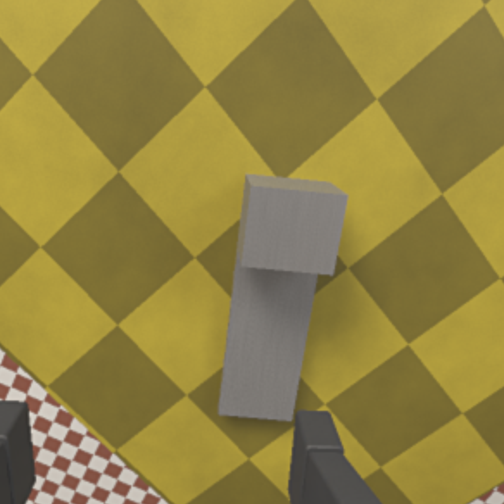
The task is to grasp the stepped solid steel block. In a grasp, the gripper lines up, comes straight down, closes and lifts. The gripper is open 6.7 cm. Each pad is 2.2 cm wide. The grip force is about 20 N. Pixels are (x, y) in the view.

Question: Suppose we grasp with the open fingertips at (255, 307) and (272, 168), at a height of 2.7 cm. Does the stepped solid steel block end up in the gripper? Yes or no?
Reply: Yes
